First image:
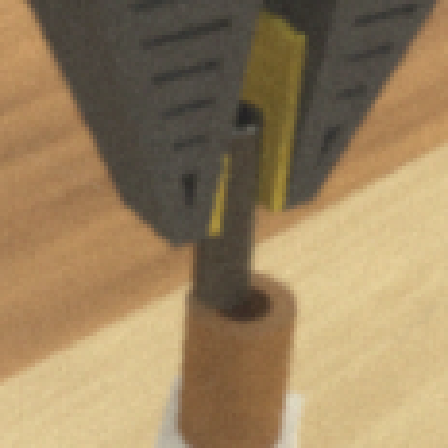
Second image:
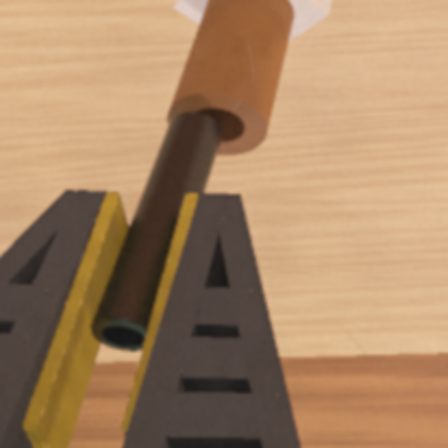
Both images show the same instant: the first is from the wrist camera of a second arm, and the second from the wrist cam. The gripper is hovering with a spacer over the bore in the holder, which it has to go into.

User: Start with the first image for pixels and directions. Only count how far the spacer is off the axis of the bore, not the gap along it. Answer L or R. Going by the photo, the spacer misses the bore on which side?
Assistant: L

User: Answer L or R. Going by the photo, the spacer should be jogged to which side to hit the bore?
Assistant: R
